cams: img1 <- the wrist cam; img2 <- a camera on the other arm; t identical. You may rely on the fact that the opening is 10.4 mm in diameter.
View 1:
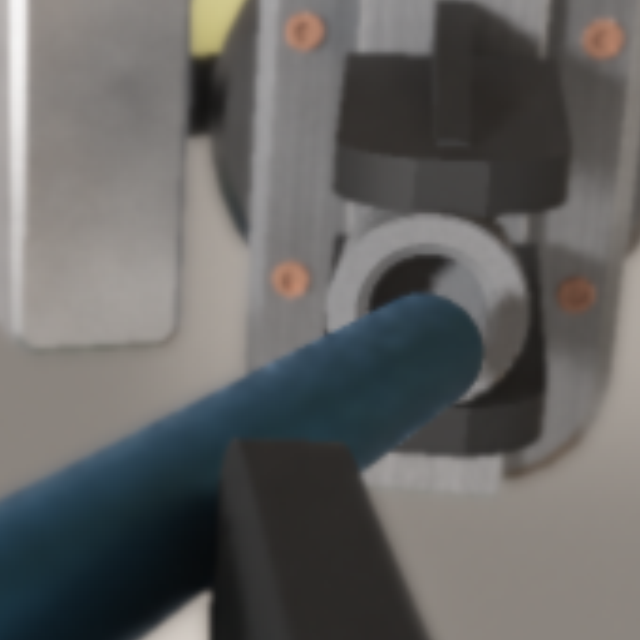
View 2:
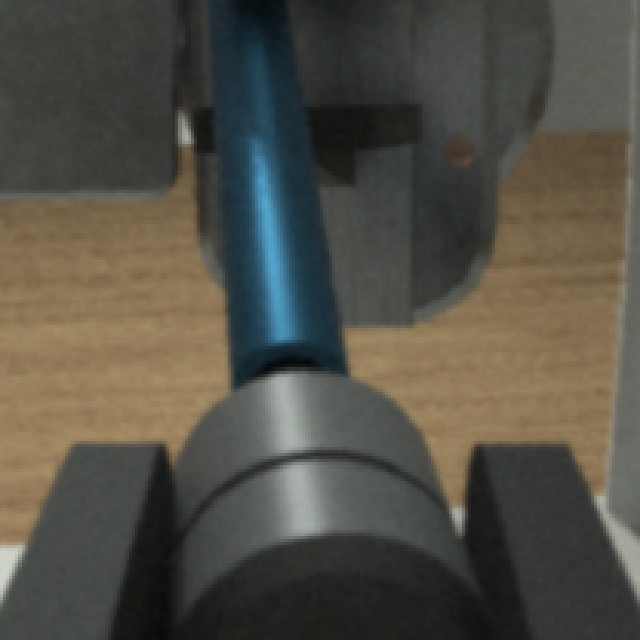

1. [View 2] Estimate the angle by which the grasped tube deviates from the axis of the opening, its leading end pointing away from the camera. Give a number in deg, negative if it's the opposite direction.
14

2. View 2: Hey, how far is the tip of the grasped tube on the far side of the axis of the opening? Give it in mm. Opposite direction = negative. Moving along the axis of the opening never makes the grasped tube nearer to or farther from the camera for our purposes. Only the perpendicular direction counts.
0
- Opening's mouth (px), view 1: (426, 313)
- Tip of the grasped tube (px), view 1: (424, 351)
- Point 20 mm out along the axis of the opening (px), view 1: (426, 354)
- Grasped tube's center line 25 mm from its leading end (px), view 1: (330, 410)
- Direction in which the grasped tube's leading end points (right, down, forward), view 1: [0.46, -0.20, 0.87]
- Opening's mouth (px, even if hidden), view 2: (303, 491)
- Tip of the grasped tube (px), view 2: (291, 390)
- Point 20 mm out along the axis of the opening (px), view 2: (284, 379)
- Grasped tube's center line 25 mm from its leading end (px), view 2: (272, 226)
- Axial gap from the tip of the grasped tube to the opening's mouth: 17 mm
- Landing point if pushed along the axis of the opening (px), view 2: (308, 488)
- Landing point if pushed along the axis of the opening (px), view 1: (424, 316)

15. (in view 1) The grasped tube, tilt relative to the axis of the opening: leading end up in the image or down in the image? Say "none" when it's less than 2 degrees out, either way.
none
